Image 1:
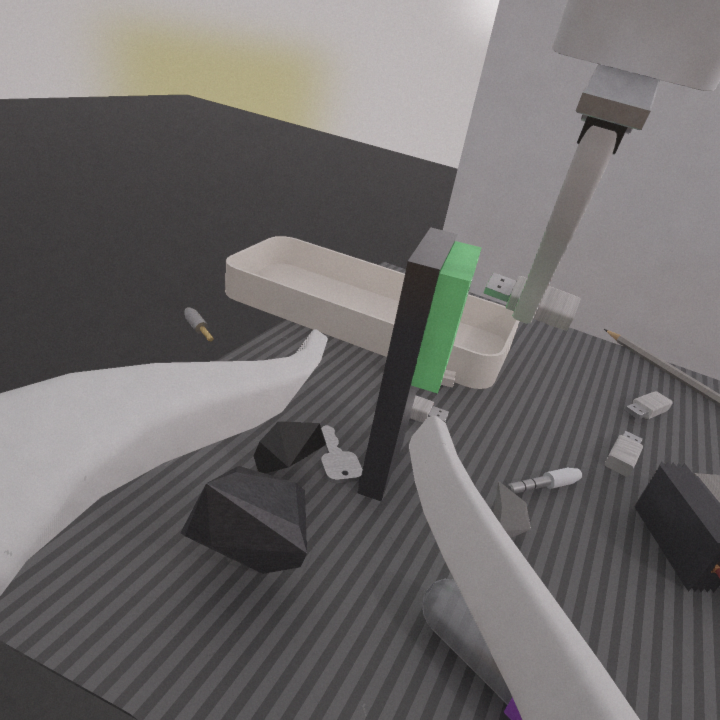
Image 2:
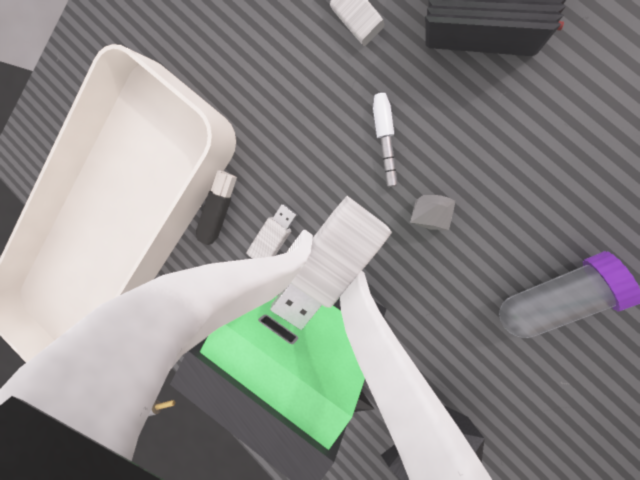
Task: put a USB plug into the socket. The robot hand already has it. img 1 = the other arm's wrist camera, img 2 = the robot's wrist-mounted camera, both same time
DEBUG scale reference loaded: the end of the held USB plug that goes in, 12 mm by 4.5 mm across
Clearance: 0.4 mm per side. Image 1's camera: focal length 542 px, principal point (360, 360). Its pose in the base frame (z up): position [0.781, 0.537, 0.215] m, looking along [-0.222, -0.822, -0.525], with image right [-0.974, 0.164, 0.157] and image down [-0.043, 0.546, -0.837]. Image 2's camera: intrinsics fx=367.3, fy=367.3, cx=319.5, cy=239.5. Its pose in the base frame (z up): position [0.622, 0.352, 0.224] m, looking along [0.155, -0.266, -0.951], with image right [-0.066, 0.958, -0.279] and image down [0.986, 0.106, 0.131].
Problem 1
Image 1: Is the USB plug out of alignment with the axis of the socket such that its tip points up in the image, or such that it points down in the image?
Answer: up
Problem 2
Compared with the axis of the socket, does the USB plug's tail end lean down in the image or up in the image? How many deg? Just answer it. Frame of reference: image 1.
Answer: 6° down
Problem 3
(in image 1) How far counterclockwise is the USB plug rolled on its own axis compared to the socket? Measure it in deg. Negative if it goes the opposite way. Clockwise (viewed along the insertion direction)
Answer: 19
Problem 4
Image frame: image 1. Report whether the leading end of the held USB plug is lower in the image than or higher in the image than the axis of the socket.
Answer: higher
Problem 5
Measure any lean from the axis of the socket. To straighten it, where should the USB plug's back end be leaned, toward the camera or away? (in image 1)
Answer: It should be leaned away from the camera.
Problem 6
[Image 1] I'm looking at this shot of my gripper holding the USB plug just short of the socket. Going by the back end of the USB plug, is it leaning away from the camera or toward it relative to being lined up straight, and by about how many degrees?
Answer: Toward the camera, 5°
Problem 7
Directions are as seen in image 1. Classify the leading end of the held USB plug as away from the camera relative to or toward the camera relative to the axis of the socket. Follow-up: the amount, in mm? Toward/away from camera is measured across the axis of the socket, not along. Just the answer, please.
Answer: 2.7 mm toward
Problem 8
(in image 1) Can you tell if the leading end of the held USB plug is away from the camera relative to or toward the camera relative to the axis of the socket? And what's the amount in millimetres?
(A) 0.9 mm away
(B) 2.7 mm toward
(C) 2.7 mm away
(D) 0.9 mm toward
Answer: B
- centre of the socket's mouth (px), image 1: (469, 287)
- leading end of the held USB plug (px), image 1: (488, 282)
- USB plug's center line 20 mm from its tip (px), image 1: (528, 297)
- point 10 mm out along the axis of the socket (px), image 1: (489, 292)
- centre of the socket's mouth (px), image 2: (278, 329)
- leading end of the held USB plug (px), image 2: (286, 317)
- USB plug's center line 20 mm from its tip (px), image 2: (324, 269)
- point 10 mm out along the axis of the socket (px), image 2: (292, 305)
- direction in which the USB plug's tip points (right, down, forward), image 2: [-0.60, 0.77, 0.22]
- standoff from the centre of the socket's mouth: 7.8 mm
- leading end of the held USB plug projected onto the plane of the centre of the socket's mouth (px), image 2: (274, 336)
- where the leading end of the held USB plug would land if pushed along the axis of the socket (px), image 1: (472, 278)
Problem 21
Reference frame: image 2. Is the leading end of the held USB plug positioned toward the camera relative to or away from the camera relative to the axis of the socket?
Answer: toward
